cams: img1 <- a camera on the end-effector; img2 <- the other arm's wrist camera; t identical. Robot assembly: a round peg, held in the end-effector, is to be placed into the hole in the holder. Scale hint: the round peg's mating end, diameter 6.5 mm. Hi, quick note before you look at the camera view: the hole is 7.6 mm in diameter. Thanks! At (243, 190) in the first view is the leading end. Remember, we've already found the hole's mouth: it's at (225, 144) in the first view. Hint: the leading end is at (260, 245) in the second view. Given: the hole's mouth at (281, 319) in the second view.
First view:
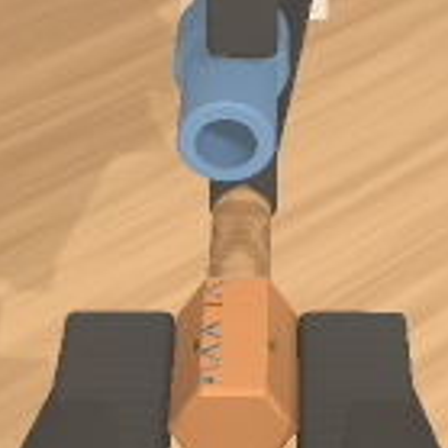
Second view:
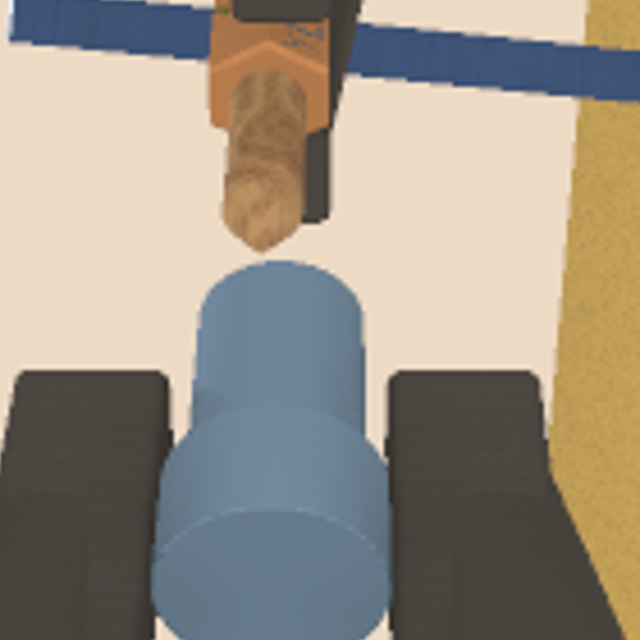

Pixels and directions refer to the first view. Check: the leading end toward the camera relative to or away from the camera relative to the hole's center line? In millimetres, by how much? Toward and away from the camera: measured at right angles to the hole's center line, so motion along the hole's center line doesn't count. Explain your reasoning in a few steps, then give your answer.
The first view: leading end at (243, 190), hole at (225, 144)
The second view: leading end at (260, 245), hole at (281, 319)
Let g be the gap along the axis, d the offset away from the first view's camera, and s the offset to the right in the first view
s ≈ 2.3 mm
In the first view it looks 5.0 mm out along the axis: 0.62 g + 0.79 d - 0.01 s = 5.0
In the second view it looks -1.9 mm across the axis (right is positive): 1.0 d + 0.08 s = -1.9
Solving: g = 10.8 mm, d = -2.1 mm
So: toward, 2.1 mm
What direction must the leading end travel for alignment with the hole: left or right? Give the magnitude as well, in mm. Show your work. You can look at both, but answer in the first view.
Leading end at (243, 190), hole at (225, 144)
Gap along the axis ≈ 10.7 mm
Pushed straight in, it lands at (245, 131)
Its miss has a component of 18.9 px right
Scale that way ≈ 8.36 px/mm
Offset = 18.9 / 8.36 = 2.3 mm
So: left, 2.3 mm
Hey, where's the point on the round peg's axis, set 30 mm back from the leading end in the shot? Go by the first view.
(234, 399)
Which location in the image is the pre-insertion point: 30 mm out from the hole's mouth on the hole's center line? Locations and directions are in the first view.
(214, 328)
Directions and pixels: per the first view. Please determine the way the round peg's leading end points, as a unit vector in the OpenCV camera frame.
[-0.03, -0.51, 0.86]
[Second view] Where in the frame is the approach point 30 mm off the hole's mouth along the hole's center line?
(290, 75)
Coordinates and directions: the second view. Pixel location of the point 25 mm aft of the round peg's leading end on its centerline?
(271, 58)
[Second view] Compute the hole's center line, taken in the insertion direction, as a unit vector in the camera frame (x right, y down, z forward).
[0.01, 0.52, -0.86]
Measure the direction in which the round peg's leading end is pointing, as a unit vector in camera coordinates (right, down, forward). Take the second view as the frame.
[0.01, 0.52, -0.86]
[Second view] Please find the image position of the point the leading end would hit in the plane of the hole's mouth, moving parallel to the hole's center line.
(255, 343)
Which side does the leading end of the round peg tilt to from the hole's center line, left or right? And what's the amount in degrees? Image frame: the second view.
0°
